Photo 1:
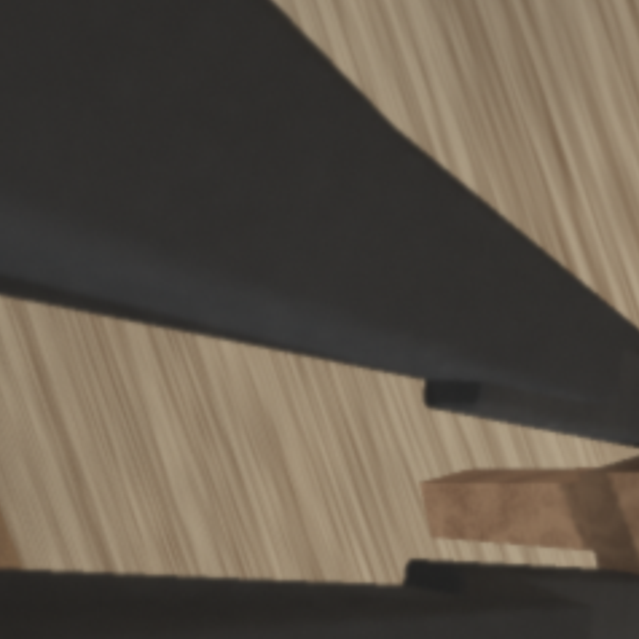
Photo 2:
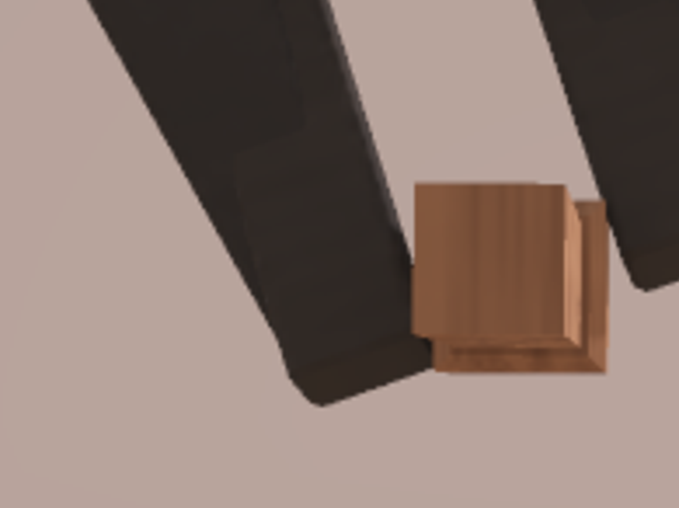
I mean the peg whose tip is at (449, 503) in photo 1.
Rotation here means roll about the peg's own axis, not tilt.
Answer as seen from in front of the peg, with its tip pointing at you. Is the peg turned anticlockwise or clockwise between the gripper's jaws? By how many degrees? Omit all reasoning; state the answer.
clockwise, 19.8 degrees
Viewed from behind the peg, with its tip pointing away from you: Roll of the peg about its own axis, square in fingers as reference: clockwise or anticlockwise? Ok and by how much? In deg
anticlockwise, 19.8 degrees
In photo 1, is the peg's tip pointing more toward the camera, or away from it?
away
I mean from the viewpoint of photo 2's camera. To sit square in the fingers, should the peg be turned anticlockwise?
yes
